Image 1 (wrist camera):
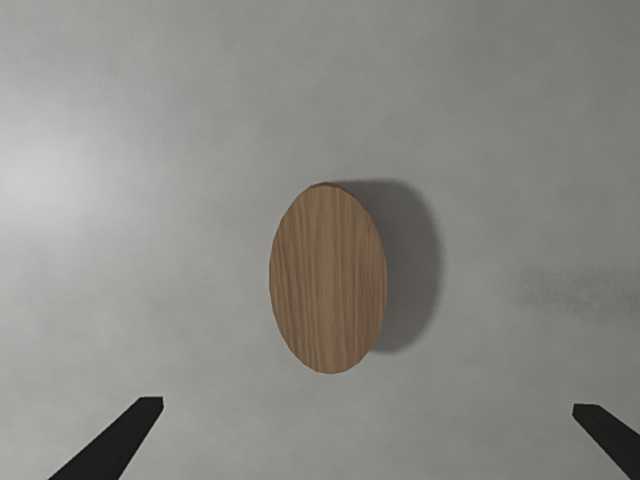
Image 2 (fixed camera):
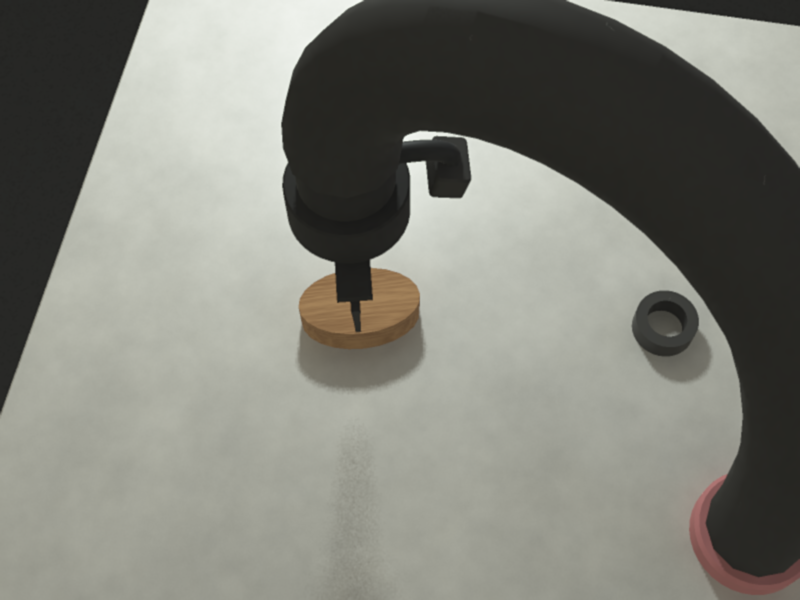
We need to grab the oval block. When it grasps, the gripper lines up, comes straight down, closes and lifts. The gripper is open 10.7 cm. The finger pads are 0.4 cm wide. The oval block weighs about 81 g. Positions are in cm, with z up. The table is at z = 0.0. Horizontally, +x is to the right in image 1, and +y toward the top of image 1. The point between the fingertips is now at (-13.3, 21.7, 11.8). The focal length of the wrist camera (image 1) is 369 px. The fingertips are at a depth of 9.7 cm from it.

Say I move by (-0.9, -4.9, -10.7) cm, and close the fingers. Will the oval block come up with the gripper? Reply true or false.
false

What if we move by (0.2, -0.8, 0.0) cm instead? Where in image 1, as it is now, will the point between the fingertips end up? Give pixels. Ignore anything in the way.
(373, 431)

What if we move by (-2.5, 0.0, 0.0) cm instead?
(271, 404)

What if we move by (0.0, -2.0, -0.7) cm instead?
(361, 448)

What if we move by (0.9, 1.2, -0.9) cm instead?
(394, 346)
